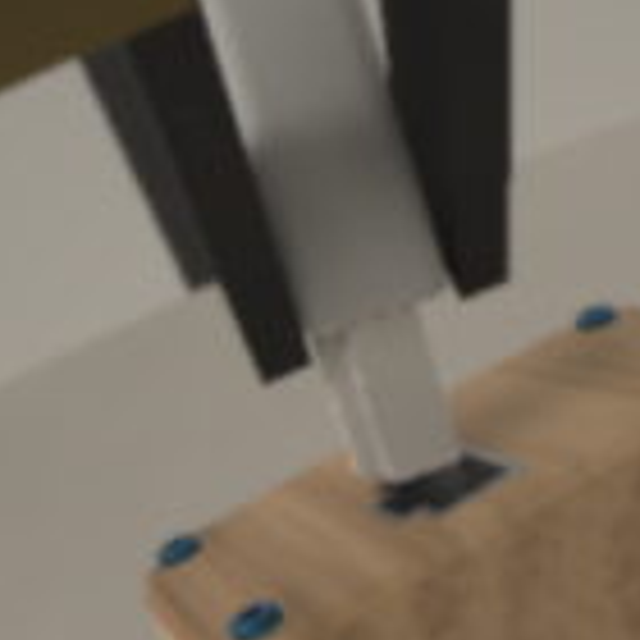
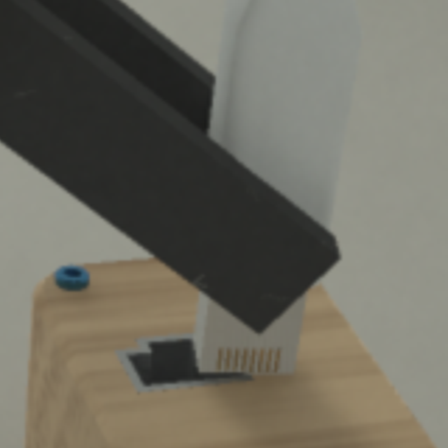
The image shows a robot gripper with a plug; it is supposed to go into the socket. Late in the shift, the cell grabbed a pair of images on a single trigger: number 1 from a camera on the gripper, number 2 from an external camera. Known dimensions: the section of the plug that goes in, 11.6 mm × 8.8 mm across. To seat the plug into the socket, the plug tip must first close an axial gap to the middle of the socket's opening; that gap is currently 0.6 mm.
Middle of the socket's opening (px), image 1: [445, 479]
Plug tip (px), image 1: [415, 458]
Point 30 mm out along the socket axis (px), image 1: [306, 166]
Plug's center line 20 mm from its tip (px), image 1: [351, 254]
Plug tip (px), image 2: [243, 357]
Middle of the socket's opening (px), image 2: [183, 365]
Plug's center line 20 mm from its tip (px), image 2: [263, 222]
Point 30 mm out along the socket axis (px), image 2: [204, 142]
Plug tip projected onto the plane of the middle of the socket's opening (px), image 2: [242, 361]
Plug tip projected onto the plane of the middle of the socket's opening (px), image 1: [417, 463]
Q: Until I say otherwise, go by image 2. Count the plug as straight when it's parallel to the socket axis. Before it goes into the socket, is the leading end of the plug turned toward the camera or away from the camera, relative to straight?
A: away
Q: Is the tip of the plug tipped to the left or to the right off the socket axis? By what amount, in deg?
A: 1.7° left
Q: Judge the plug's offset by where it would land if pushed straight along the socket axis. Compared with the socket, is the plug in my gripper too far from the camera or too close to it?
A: It's too far from the camera.
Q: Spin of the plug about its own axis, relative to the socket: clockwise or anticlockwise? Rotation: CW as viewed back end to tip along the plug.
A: Clockwise
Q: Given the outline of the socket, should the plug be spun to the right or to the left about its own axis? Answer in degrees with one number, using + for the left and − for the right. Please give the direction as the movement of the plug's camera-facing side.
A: -11.9
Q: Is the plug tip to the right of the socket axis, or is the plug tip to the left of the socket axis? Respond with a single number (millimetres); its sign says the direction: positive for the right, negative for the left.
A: 7
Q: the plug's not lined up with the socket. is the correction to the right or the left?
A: to the left
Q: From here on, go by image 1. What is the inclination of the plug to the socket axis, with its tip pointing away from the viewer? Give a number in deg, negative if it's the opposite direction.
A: -1.2
